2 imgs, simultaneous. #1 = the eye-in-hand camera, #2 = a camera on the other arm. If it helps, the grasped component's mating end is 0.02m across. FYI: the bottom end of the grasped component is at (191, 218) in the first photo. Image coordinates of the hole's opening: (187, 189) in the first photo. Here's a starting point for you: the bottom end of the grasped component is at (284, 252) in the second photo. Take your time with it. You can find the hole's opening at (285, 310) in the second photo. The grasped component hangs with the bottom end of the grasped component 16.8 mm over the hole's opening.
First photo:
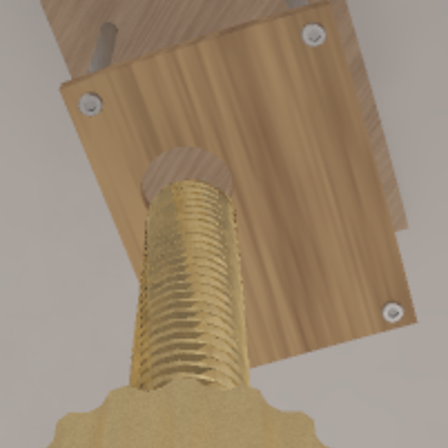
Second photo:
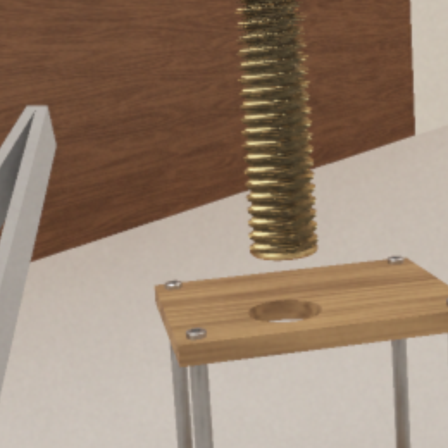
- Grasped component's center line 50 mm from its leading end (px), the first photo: (190, 324)
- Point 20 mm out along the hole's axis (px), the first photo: (188, 221)
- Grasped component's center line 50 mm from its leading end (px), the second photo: (273, 74)
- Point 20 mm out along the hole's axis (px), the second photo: (281, 241)
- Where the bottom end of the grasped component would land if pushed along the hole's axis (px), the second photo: (287, 309)
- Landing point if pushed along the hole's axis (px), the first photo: (190, 191)
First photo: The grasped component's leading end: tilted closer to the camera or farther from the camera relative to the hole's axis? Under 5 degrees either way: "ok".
ok
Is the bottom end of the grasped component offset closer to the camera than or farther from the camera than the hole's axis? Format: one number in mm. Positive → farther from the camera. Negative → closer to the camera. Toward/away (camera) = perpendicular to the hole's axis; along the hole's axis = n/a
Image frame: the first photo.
0.7
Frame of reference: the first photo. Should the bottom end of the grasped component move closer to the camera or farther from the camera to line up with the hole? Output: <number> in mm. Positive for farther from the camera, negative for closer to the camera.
-0.7
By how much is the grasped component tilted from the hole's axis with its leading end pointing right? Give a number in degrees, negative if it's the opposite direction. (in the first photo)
1
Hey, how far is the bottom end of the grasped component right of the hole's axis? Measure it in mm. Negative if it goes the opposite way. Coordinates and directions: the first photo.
0.8
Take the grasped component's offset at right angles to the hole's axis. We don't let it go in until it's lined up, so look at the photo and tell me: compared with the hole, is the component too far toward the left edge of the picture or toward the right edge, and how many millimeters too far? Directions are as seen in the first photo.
Toward the right edge, 0.8 mm
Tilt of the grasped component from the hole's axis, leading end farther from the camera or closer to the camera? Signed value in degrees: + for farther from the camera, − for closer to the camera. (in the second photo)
1
